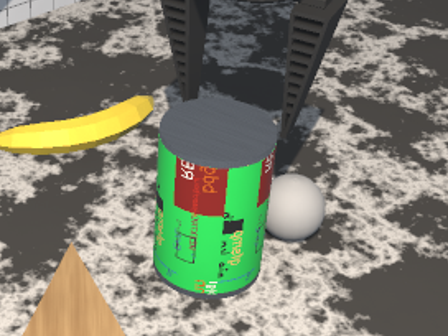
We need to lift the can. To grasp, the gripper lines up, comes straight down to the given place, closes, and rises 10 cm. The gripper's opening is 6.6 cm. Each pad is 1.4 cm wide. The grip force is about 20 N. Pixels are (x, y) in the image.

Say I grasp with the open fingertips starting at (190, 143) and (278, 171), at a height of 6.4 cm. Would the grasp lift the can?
No.
